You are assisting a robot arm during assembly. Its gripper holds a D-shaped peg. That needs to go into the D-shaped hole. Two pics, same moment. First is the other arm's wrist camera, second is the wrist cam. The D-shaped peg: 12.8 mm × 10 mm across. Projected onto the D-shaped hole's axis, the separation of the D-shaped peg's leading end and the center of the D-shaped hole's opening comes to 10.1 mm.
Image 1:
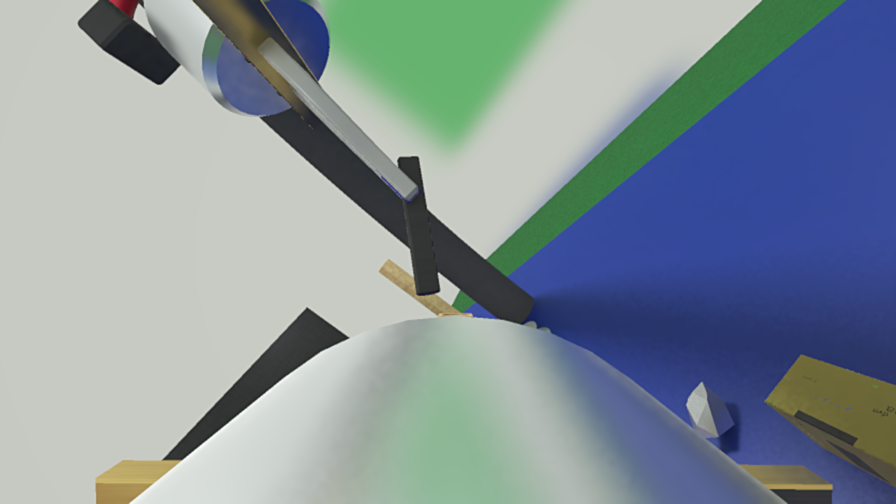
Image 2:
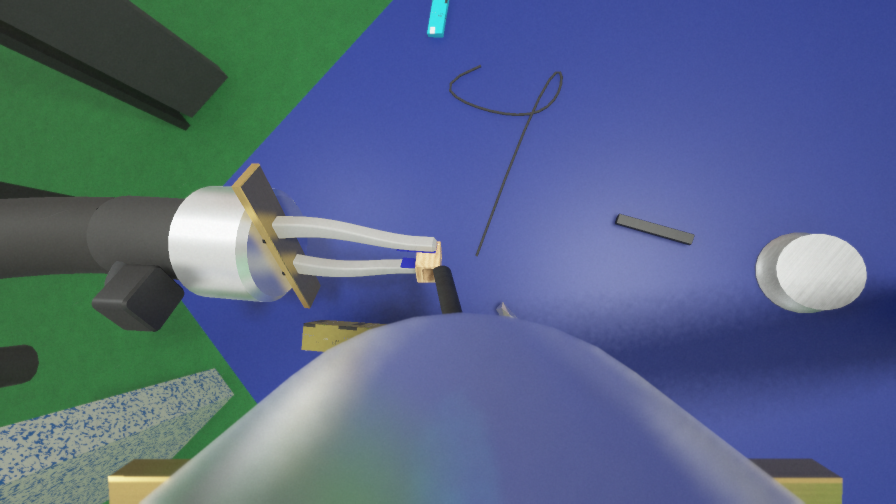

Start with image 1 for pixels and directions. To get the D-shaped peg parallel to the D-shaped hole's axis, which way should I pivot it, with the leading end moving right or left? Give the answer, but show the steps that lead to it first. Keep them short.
Leading end at (428, 293)
50 mm back along its center line: (415, 204)
If it were straight, that would be at (428, 197)
The difference has a component of 14.8 px left
At about 1.86 px/mm, that's 14.8 / 1.86 = 8.0 mm
Its rear end leans asin(8.0 / 50) = 9° that way, so its leading end points right
Answer: Left

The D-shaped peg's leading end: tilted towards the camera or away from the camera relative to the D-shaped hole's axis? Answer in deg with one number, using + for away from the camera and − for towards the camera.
-11

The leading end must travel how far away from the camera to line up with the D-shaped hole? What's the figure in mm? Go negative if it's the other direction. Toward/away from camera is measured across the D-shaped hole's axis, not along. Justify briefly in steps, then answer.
Image 1: leading end at (428, 293), D-shaped hole at (455, 314)
Image 2: leading end at (440, 273), D-shaped hole at (428, 274)
Let g be the gap along the axis, d the offset away from image 1's camera, and s the offset to the right in image 1
s ≈ -13.3 mm
In image 1 it looks 10.9 mm out along the axis: 1.0 g + 0.09 d = 10.9
In image 2 it looks 7.6 mm across the axis (right is positive): 0.99 d + 0.16 s = 7.6
Solving: g = 10.0 mm, d = 9.8 mm
Answer: -9.8

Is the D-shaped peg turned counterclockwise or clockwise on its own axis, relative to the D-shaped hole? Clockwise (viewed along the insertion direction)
Counterclockwise

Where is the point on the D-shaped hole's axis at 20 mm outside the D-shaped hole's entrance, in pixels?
(455, 273)

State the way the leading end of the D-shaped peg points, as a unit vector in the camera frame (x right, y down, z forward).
[0.16, 0.95, -0.27]

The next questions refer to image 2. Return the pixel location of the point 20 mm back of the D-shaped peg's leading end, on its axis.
(446, 295)

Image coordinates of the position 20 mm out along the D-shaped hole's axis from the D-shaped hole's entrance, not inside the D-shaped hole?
(426, 299)

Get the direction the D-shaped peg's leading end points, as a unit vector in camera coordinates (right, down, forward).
[-0.17, -0.59, 0.79]

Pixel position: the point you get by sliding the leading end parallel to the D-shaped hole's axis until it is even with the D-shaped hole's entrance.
(441, 260)

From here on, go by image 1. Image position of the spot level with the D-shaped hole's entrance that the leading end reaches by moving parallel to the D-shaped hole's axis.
(428, 313)
